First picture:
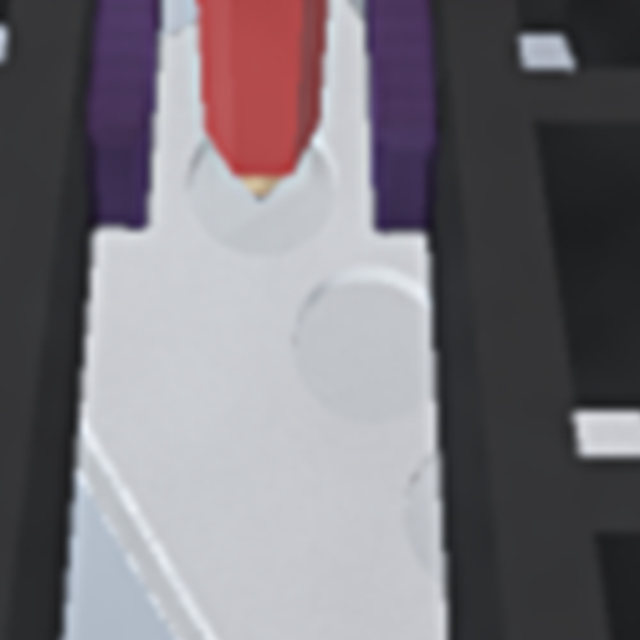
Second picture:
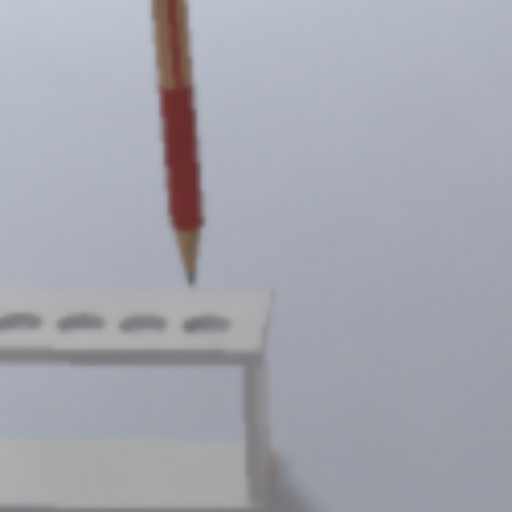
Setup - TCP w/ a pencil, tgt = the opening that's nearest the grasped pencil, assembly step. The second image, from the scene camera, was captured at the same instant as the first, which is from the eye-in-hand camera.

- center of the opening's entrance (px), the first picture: (262, 181)
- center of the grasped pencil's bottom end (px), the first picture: (260, 194)
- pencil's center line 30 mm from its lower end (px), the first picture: (262, 62)
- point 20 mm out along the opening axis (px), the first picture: (258, 95)
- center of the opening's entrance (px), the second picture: (206, 325)
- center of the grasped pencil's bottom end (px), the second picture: (191, 286)
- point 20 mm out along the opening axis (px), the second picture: (203, 251)
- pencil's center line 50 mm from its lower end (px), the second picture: (176, 95)
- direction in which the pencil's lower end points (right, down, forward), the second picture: [0.00, 0.90, 0.44]
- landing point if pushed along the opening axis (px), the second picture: (193, 321)
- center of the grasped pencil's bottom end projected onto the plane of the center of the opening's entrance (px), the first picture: (262, 232)
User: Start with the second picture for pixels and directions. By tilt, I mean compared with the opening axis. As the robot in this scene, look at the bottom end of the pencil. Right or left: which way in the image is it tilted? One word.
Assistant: right
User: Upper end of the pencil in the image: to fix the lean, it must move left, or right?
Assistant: right
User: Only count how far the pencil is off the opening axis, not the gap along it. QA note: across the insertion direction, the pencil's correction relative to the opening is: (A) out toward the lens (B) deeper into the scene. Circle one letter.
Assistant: A
